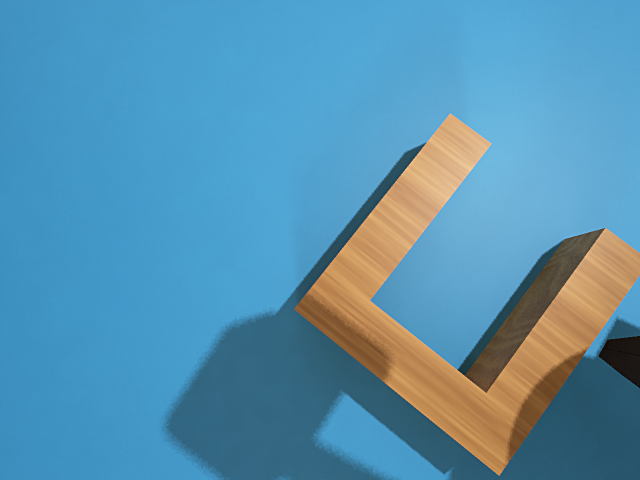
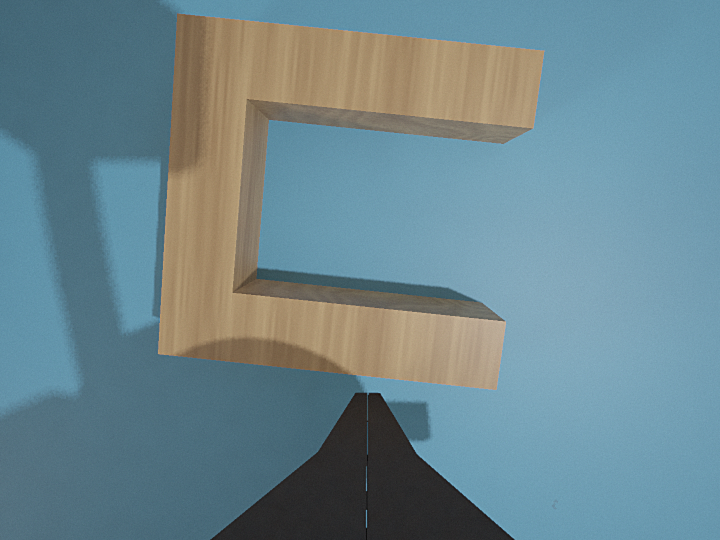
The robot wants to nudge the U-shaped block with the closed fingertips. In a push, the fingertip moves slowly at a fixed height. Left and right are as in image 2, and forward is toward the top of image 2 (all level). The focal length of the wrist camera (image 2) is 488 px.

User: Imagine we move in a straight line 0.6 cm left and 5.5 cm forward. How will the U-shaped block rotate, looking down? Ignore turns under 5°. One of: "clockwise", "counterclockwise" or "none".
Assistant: counterclockwise

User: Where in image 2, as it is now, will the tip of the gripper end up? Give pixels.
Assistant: (345, 215)

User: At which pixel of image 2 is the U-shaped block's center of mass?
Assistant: (318, 206)
